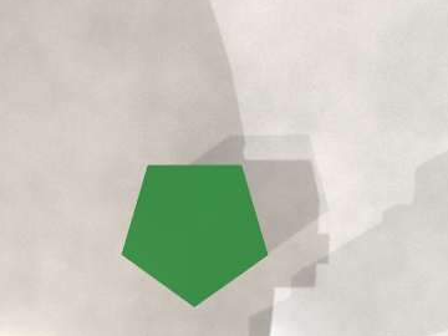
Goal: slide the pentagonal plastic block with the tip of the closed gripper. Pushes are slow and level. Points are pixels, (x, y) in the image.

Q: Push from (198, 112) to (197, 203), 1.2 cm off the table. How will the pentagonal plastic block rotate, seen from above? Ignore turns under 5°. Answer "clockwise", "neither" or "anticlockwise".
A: neither
